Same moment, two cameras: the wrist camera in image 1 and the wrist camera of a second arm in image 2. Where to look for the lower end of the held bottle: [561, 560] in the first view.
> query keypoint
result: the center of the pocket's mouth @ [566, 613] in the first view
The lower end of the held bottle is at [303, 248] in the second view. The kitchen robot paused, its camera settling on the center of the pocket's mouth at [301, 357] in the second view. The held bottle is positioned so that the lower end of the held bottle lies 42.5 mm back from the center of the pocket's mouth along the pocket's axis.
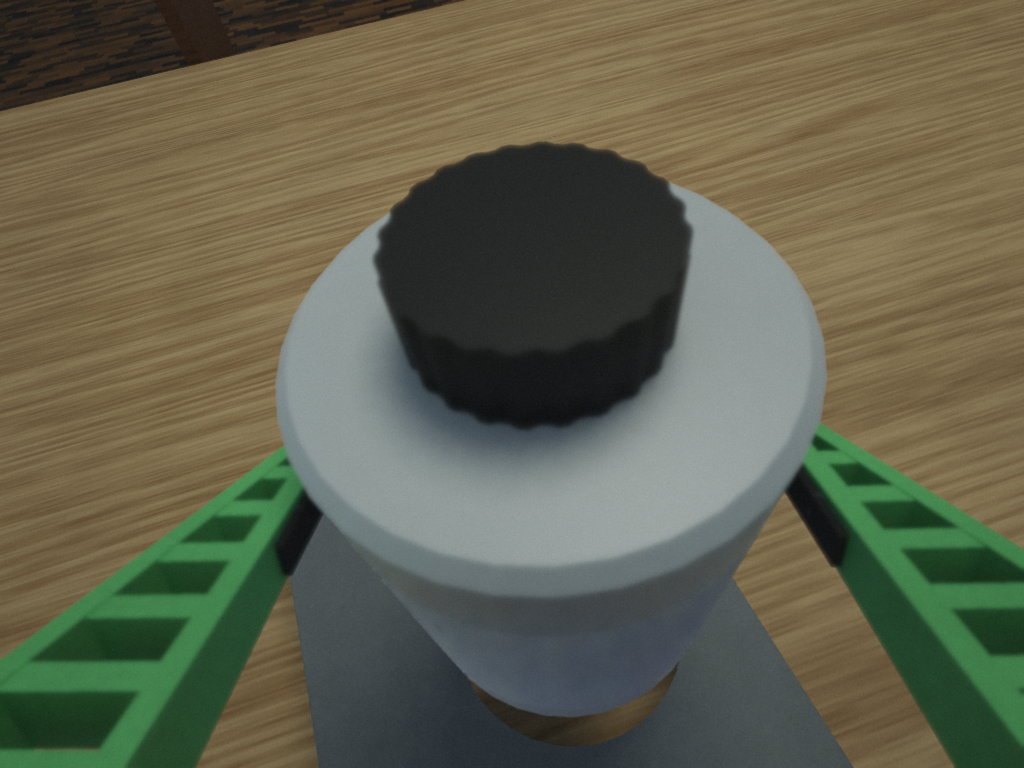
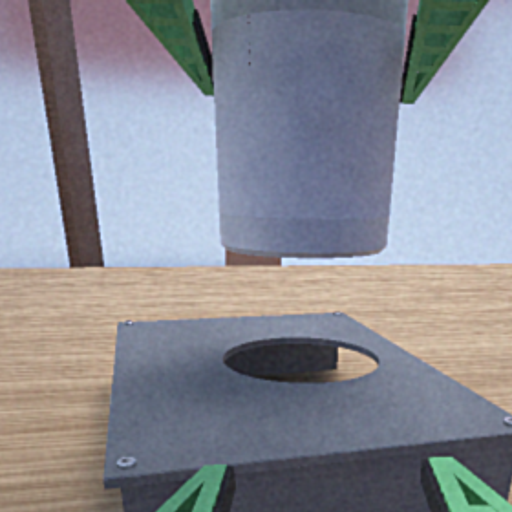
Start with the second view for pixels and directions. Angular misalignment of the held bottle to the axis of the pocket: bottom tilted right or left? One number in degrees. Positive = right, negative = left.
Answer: 0
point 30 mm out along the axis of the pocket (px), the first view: [562, 579]
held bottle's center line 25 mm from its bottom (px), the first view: [556, 515]
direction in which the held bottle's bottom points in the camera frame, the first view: [0.10, 0.59, 0.80]
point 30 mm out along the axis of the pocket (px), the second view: [302, 282]
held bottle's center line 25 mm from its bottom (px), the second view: [305, 175]
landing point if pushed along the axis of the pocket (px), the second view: [301, 357]
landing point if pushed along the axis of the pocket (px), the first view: [566, 612]
